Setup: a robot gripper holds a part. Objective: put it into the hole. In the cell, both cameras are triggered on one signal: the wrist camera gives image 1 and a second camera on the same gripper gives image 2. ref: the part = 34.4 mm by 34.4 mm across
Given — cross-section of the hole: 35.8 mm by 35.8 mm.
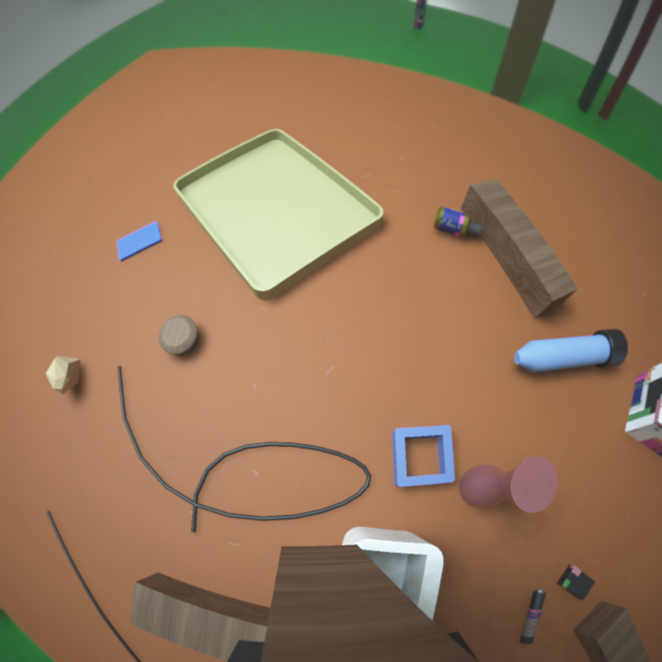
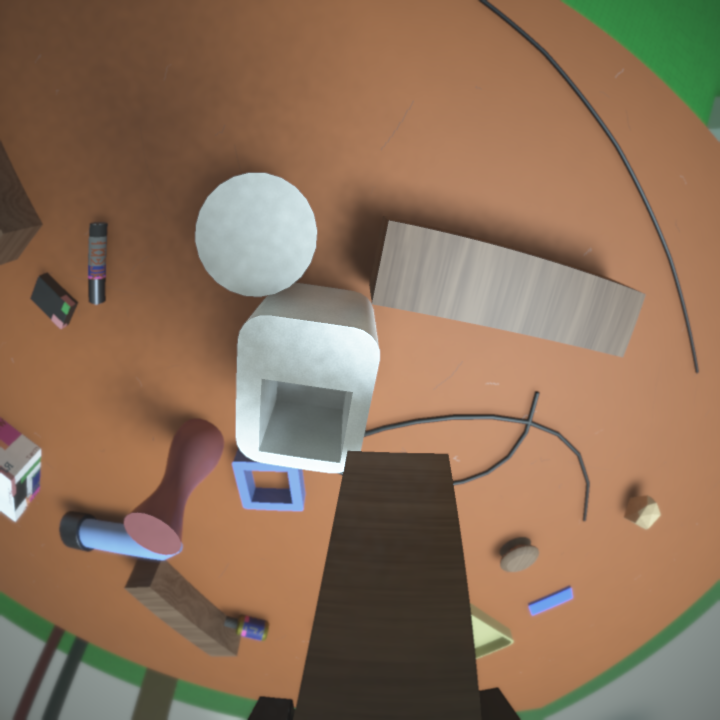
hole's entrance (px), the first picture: (389, 582)
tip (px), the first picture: (320, 580)
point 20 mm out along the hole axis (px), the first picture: (396, 593)
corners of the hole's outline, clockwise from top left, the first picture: (362, 549), (427, 554), (416, 613), (351, 608)
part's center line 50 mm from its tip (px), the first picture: (331, 620)
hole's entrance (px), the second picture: (302, 423)
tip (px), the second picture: (396, 490)
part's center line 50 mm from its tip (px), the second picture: (392, 608)
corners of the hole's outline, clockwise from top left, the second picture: (261, 378), (352, 392), (340, 463), (258, 451)
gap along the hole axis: 27.8 mm
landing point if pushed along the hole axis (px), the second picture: (390, 444)
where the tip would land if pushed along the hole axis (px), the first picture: (321, 566)
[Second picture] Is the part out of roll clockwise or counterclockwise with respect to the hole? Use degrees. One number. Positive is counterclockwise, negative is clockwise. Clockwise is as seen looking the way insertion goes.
10
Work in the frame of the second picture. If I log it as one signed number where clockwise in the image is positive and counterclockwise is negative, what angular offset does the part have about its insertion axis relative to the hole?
-10°
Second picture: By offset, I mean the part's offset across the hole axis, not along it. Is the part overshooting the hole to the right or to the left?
right
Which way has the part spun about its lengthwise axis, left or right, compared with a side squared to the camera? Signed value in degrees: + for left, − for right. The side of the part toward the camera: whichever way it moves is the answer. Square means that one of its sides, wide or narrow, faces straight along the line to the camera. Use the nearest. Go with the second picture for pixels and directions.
-1
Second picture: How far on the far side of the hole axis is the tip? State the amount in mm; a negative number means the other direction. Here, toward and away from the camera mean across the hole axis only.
9.3
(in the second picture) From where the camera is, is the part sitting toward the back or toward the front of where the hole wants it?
back
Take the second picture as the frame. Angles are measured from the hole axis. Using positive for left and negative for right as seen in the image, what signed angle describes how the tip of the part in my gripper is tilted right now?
-6°
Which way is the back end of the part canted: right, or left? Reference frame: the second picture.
It's canted left.
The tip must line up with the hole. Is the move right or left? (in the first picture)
right
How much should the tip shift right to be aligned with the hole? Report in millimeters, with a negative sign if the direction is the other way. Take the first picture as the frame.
32.6
